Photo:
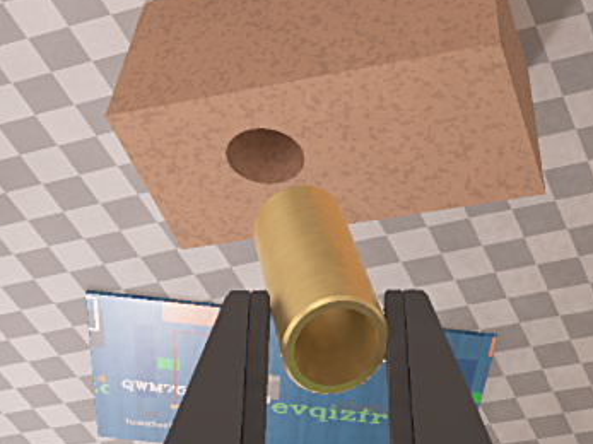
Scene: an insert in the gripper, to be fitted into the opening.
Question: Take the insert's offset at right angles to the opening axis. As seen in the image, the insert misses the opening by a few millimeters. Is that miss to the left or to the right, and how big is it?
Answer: To the right, 6 mm
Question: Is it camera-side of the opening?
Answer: Yes.
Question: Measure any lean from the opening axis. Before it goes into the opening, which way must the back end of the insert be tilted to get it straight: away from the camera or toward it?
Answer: The back end must be tilted 22° away from the camera.
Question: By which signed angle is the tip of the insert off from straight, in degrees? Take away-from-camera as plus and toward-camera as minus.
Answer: +22°
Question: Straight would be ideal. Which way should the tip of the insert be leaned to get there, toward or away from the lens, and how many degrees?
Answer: Toward the lens, 22°
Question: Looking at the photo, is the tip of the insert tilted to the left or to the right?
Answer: To the left.
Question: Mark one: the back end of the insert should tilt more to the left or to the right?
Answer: left
